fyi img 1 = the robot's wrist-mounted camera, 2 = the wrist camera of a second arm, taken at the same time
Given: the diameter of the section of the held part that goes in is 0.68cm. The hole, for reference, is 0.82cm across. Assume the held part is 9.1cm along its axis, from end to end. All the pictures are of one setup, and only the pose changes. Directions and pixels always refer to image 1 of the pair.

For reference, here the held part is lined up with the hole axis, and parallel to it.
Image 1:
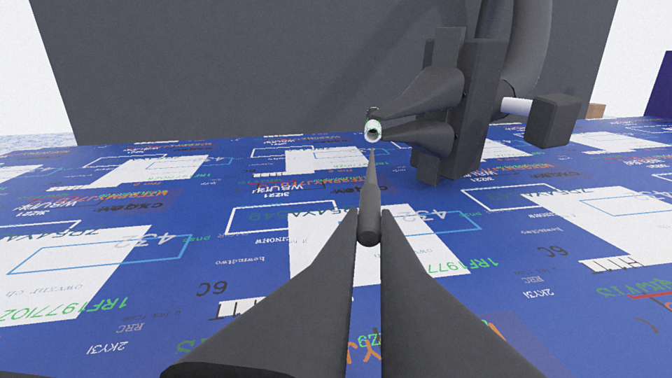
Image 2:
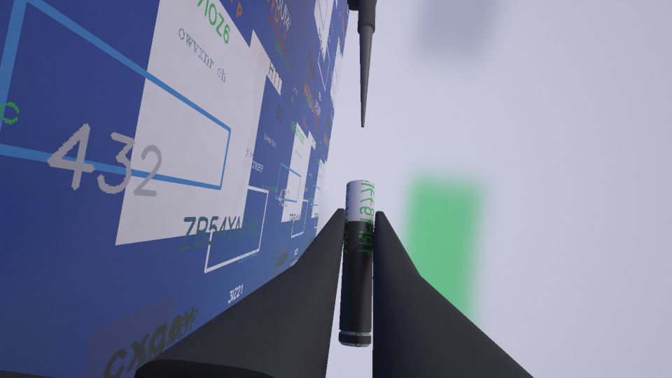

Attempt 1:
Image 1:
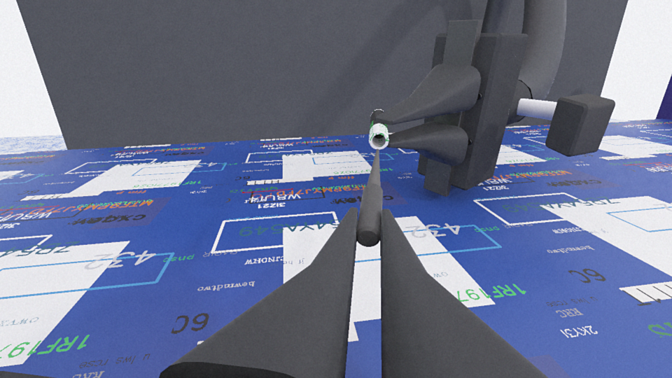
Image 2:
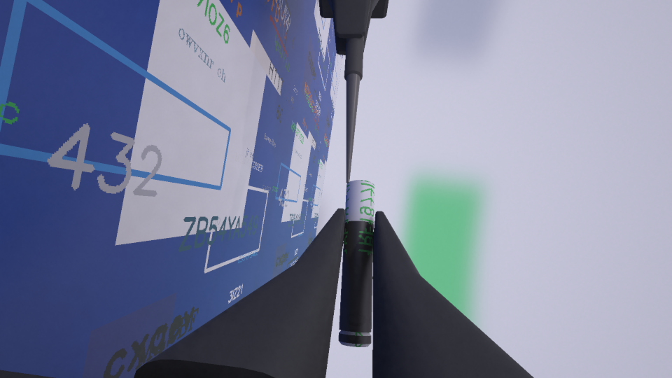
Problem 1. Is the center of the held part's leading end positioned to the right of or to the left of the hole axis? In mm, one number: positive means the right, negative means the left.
-1

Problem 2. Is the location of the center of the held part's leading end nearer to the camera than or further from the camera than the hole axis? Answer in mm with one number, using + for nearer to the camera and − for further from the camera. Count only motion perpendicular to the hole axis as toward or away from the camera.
-5

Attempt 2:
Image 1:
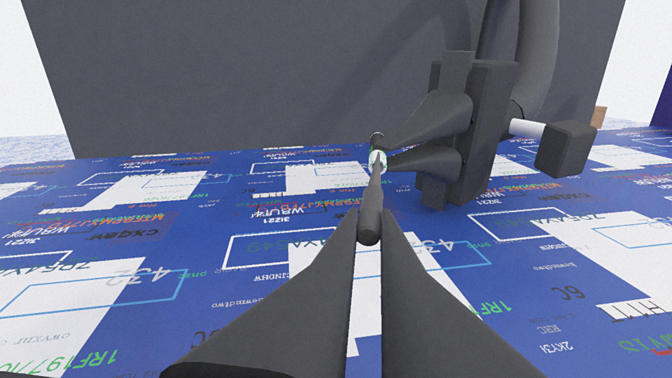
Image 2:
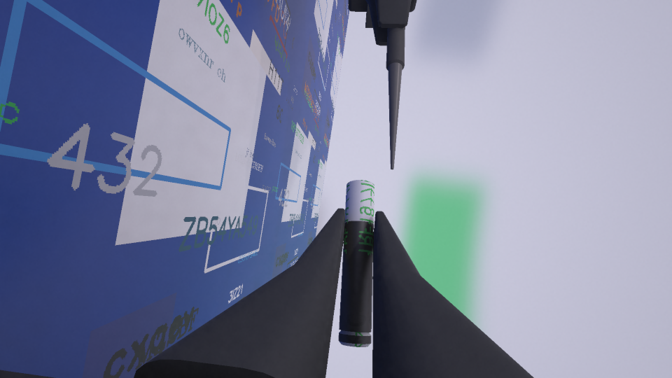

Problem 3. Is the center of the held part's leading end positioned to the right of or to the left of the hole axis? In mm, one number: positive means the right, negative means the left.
1

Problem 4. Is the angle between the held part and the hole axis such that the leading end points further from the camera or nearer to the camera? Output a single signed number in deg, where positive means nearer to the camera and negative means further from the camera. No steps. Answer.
-2

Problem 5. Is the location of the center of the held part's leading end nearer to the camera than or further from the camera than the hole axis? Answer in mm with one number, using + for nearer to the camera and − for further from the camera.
13

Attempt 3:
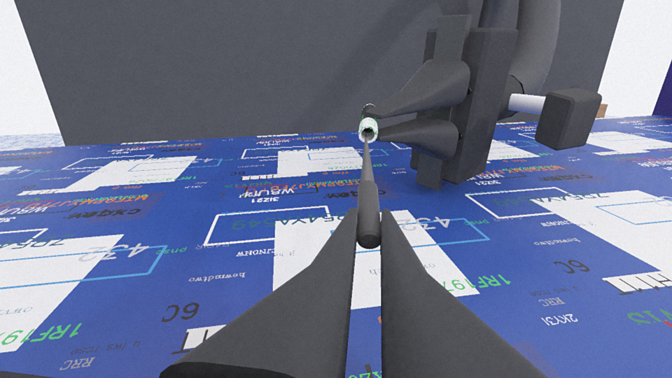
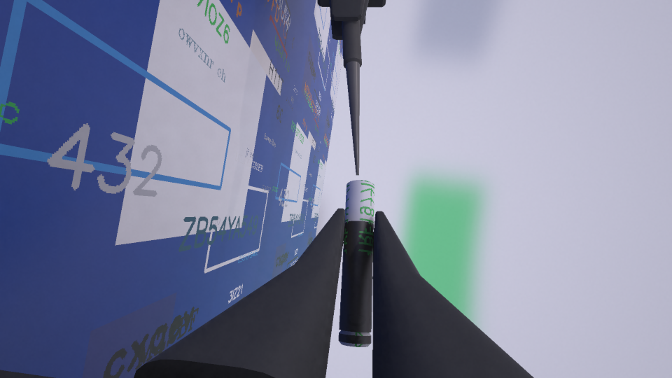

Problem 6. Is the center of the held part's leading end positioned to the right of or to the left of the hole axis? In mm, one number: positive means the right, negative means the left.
-1

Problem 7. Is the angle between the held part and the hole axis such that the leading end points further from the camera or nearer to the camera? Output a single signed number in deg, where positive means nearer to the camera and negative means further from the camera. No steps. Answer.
4

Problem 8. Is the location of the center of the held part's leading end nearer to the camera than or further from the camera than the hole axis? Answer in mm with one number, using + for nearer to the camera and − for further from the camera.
-1

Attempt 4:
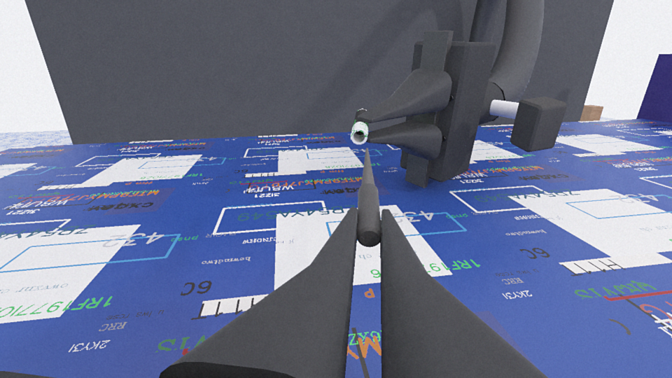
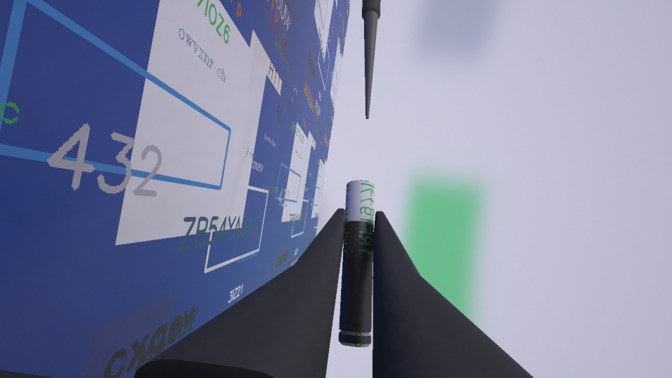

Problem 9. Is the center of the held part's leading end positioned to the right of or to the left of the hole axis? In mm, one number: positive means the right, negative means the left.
6

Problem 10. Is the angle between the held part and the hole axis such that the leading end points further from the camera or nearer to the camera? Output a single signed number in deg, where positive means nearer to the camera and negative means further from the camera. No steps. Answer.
0

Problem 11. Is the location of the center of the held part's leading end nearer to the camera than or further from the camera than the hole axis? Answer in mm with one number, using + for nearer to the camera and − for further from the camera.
2
